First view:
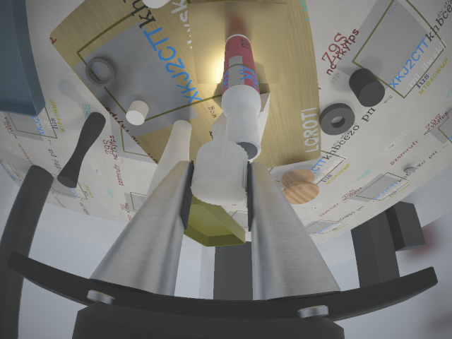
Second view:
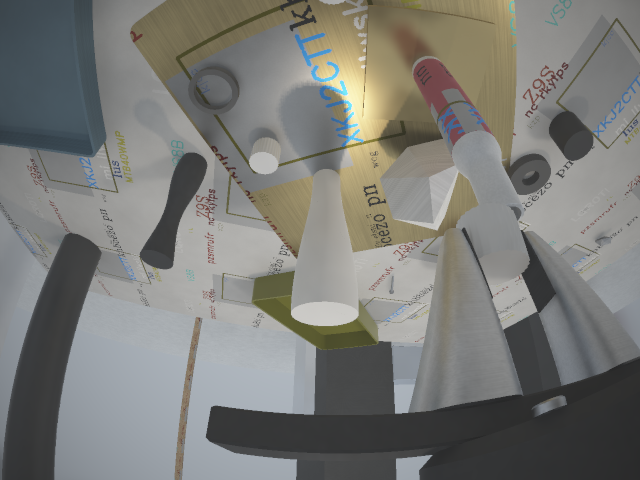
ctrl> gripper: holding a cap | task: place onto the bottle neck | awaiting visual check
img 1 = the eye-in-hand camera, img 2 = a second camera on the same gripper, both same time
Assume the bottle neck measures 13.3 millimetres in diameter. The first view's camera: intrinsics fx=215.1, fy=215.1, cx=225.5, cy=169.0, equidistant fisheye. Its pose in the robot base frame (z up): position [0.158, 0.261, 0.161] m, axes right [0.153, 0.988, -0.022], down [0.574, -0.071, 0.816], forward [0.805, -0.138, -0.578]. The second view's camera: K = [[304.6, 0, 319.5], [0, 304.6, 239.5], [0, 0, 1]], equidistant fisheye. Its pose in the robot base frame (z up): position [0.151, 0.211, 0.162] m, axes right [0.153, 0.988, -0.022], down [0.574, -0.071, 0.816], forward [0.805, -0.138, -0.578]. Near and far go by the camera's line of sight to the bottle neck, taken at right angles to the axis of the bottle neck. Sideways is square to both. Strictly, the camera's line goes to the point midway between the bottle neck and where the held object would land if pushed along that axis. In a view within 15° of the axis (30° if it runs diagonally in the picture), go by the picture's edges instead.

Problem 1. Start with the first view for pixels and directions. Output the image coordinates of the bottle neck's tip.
(243, 151)

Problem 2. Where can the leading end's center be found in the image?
(222, 157)

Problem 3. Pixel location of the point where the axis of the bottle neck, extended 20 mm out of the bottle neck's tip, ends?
(244, 199)

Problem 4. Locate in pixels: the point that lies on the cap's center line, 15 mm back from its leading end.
(218, 192)

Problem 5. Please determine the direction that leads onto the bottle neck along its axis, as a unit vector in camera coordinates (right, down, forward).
[0.02, -0.82, 0.58]

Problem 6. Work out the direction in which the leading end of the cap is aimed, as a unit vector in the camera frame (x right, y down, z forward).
[0.09, -0.81, 0.58]

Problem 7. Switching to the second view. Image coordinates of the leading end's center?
(485, 224)

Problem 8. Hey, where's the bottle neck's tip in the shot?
(505, 218)

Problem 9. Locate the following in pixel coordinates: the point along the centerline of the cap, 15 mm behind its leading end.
(497, 268)

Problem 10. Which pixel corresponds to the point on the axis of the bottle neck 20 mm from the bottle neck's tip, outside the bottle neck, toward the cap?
(526, 275)

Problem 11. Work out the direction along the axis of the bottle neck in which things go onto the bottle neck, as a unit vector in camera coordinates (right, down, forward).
[0.02, -0.82, 0.58]

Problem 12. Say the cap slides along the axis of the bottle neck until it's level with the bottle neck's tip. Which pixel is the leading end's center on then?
(483, 219)

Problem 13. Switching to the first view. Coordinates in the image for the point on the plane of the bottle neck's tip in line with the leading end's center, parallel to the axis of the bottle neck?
(222, 153)

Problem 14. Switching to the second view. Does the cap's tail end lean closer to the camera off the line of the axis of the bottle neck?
Yes

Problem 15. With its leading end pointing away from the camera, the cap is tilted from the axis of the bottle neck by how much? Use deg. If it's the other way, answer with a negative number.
+3

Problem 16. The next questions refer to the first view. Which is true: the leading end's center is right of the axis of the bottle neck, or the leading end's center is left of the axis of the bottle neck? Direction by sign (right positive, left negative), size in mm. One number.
-7.7
